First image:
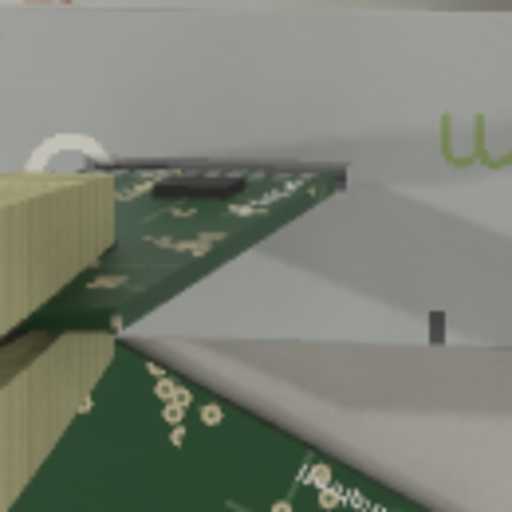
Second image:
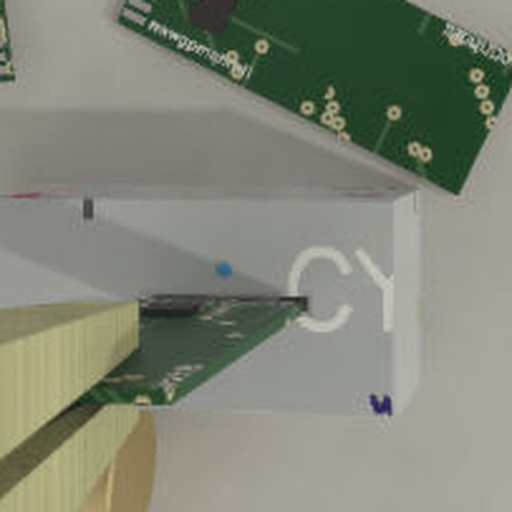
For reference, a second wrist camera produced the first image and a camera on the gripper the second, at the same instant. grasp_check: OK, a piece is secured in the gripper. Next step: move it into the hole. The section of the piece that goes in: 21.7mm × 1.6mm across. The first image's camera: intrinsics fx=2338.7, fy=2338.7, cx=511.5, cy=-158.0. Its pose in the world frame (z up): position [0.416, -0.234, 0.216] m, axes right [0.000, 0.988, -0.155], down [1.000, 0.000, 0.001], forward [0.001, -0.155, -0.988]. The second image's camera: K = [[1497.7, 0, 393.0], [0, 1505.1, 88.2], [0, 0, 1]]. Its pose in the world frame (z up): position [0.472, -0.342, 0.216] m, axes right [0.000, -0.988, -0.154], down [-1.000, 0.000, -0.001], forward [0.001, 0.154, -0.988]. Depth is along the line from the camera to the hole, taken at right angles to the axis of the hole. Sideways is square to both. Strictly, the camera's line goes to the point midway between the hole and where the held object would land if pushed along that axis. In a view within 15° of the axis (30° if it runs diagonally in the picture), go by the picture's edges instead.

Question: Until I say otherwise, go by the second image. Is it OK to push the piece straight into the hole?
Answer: Yes. It's lined up and straight, so guide it straight in.

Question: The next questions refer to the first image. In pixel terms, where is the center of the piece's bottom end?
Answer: (209, 180)

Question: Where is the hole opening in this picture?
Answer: (217, 177)

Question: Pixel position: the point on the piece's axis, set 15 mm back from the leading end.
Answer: (155, 207)

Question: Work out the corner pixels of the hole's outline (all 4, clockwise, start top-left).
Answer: (92, 163), (344, 169), (344, 192), (92, 186)

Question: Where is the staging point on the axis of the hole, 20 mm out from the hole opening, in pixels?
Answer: (144, 215)

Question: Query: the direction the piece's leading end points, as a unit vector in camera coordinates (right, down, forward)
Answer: [0.15, 0.00, 0.99]

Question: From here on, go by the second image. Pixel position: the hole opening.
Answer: (224, 303)

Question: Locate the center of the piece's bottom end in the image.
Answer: (220, 306)

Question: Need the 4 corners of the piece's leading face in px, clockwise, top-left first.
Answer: (141, 298), (302, 302), (302, 314), (141, 310)

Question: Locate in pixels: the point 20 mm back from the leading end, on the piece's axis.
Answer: (175, 330)

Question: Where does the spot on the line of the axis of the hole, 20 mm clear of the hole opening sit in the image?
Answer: (180, 326)

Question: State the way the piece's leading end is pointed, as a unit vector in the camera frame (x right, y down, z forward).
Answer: [0.15, 0.00, 0.99]

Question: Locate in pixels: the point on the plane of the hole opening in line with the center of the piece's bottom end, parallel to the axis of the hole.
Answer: (225, 304)

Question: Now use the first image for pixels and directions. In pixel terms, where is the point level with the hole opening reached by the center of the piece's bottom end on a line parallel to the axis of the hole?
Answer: (217, 176)
